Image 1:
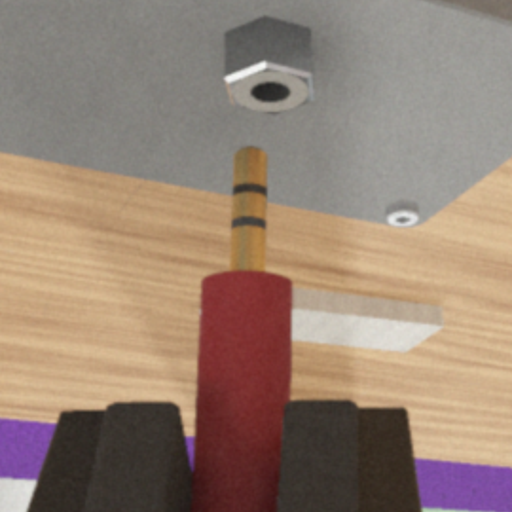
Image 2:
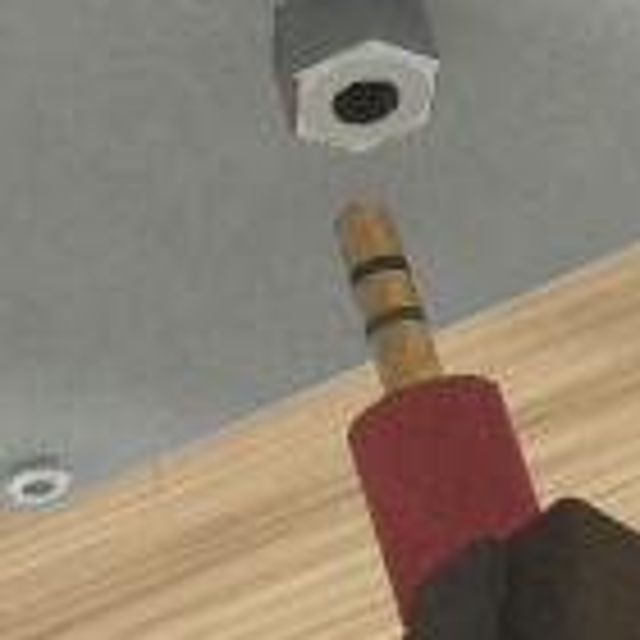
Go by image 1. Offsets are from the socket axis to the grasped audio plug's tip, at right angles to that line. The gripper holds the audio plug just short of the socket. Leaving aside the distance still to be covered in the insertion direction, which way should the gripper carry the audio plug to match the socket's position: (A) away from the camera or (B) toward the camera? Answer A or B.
A
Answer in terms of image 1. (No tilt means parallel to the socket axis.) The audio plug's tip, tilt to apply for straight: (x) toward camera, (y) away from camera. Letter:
y
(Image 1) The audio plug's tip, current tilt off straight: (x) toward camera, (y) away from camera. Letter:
x
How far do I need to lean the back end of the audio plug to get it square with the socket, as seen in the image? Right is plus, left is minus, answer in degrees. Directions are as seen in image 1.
2°
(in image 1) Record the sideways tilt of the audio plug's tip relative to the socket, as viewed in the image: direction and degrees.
Right, 2°
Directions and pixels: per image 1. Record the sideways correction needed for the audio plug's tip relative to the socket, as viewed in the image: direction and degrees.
Left, 2°
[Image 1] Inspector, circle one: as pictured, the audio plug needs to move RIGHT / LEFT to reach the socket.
Right
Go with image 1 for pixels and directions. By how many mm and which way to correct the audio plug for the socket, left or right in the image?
2.0 mm right
